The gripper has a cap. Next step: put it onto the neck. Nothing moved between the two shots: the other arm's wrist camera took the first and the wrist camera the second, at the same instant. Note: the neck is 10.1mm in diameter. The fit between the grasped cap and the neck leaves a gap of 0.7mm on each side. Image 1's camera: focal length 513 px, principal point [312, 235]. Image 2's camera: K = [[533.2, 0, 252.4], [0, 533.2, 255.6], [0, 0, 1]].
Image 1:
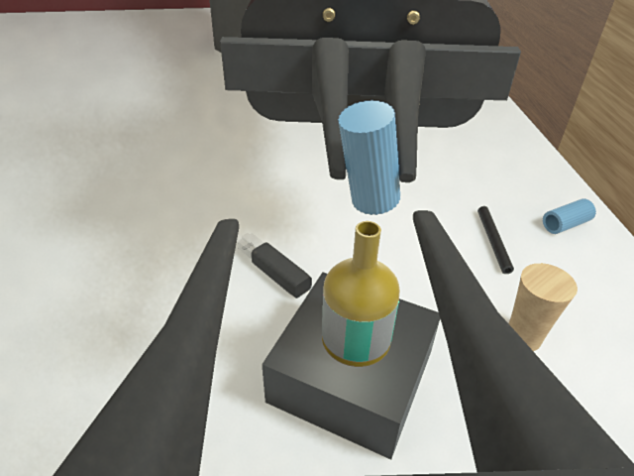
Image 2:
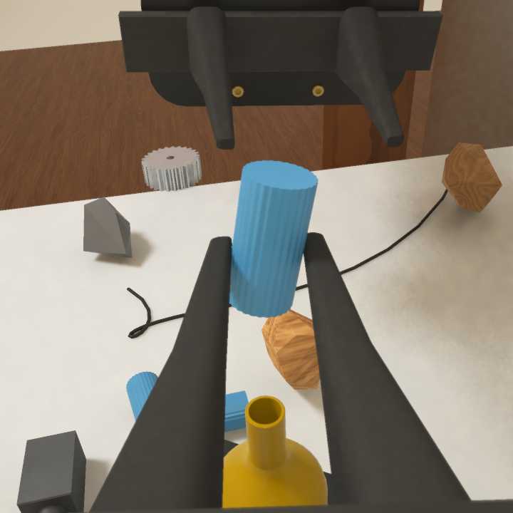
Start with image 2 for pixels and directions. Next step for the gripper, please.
Swing the cap's rear end 11 degrees to the left and 4 degrees nearer to the camera, pivoting on its bottom. Move the cap 13.6 mm nearer to the camera. Then push it straight on.
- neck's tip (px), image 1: [368, 228]
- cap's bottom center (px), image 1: [376, 198]
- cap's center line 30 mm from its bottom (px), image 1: [366, 121]
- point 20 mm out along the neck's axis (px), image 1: [373, 186]
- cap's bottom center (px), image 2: [259, 297]
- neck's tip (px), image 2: [265, 410]
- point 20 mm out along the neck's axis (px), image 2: [261, 352]
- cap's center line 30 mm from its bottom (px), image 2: [278, 182]
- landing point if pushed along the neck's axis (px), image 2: [263, 370]
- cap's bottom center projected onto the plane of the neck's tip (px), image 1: [369, 252]

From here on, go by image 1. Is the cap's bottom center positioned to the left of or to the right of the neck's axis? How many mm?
right, 1.5 mm

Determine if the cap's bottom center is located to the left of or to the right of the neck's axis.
right

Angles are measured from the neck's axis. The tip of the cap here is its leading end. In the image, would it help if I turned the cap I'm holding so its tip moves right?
No

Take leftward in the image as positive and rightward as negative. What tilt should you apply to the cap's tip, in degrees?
10°
